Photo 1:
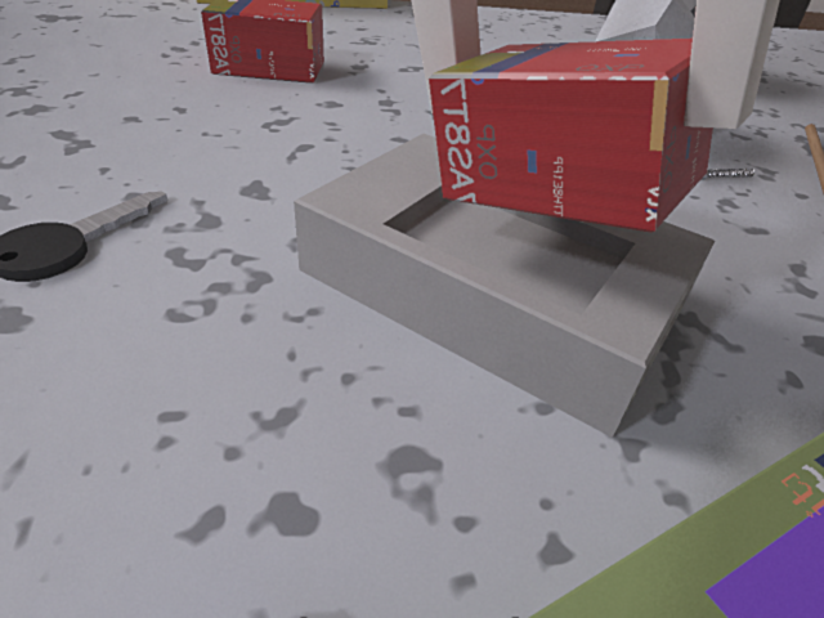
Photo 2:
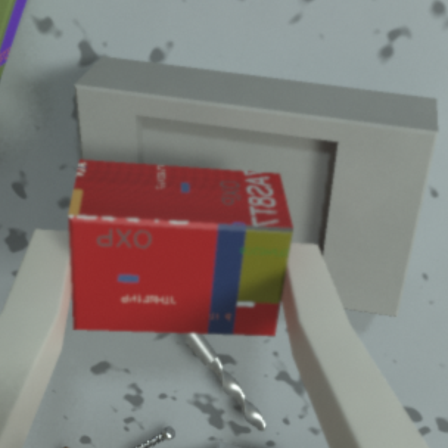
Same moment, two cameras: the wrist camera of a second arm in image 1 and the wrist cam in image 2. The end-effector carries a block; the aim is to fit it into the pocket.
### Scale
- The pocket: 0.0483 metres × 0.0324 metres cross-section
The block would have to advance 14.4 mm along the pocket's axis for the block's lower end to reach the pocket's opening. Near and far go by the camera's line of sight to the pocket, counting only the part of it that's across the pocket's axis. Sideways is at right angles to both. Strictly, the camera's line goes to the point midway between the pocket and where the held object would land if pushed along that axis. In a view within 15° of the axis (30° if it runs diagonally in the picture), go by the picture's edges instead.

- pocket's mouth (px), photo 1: (510, 233)
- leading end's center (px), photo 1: (570, 189)
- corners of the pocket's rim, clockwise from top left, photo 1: (382, 223), (458, 174), (635, 243), (581, 315)
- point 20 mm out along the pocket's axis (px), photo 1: (527, 151)
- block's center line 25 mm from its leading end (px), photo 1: (570, 59)
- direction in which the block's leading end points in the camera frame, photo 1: [0.13, 0.84, 0.53]
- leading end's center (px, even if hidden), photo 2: (178, 220)
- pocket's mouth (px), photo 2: (233, 190)
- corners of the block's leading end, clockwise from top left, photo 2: (83, 161), (275, 174), (261, 271), (86, 263)
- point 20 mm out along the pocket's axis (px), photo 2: (216, 231)
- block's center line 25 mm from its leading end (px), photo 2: (179, 281)
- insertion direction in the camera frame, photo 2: [0.15, -0.61, 0.78]
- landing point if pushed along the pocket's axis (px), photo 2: (192, 191)
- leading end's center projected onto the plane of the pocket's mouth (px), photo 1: (554, 247)
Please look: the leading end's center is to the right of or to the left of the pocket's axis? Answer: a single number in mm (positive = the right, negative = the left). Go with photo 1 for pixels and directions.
10.3
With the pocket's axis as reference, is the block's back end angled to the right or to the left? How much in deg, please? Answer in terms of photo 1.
left, 14°
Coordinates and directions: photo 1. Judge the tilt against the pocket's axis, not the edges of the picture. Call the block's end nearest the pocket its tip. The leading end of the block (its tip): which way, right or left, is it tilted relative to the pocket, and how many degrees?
Right, 14°
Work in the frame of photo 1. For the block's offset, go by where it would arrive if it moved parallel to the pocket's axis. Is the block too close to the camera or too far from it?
Too close
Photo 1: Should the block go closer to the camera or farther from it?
Farther
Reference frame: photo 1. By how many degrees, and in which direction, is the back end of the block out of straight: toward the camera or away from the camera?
5°, away from the camera
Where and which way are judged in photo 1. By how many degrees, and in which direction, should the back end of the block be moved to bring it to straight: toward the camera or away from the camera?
5°, toward the camera
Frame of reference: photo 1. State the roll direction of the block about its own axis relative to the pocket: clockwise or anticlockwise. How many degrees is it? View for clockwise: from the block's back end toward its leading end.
clockwise, 3°
